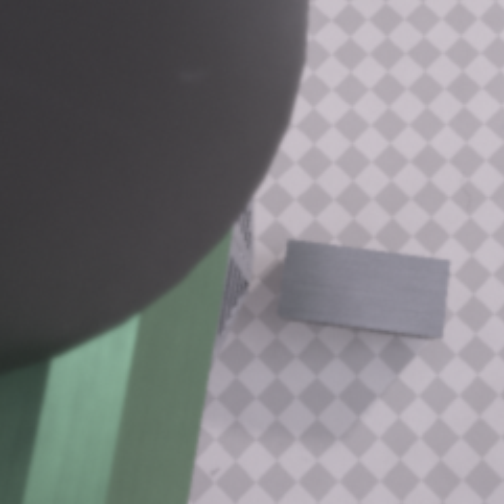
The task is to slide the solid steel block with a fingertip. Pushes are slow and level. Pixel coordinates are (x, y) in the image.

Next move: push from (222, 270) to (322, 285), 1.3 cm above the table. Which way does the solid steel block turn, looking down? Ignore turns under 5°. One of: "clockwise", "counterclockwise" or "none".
none
